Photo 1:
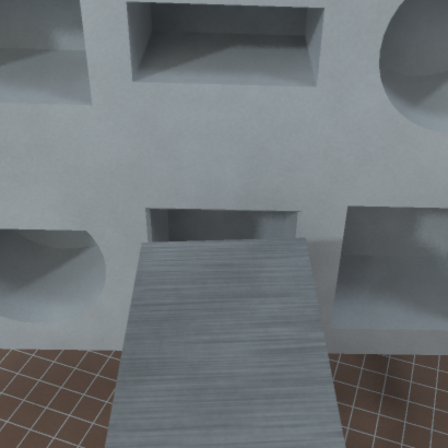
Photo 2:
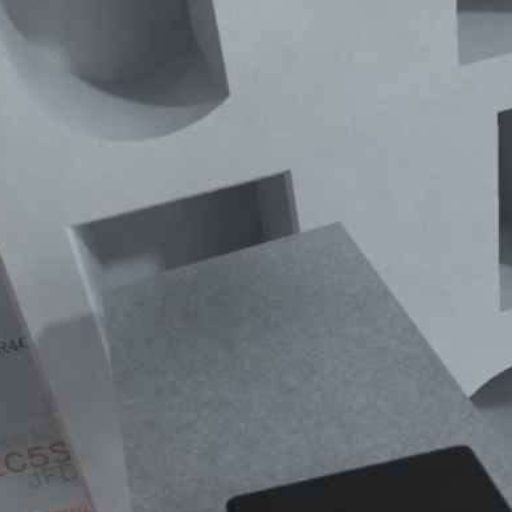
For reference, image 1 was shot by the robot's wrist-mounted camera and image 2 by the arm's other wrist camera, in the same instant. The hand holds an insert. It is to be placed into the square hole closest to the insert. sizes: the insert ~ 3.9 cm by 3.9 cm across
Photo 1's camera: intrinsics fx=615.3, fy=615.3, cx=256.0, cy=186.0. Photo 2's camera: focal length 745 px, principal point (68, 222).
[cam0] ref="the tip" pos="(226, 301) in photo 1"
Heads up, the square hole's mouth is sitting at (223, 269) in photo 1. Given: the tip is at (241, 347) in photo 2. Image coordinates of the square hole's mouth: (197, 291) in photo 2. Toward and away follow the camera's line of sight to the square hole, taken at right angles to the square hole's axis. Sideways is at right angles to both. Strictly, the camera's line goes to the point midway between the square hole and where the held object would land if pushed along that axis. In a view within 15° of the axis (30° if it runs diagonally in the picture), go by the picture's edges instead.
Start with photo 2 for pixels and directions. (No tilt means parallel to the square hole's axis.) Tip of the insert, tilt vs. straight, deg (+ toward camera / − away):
2°

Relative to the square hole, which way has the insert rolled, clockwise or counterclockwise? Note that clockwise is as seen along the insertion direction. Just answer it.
counterclockwise

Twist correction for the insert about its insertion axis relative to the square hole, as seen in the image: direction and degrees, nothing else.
clockwise 2°

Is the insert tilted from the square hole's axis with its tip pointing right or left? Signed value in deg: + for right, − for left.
-1

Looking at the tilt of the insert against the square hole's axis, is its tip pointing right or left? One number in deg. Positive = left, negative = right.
1

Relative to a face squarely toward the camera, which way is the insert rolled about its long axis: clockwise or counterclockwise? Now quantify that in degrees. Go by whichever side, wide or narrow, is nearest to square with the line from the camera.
clockwise, 5°
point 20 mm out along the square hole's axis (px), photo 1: (221, 320)
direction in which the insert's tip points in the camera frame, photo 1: [-0.05, -0.53, 0.85]
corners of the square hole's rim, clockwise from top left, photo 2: (71, 230), (285, 175), (312, 347), (122, 391)
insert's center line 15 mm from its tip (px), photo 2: (265, 409)
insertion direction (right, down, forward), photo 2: [-0.02, -0.47, 0.88]
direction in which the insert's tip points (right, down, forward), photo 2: [-0.04, -0.49, 0.87]
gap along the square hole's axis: 17 mm
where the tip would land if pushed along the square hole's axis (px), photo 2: (221, 291)
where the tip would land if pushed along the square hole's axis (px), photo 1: (227, 257)
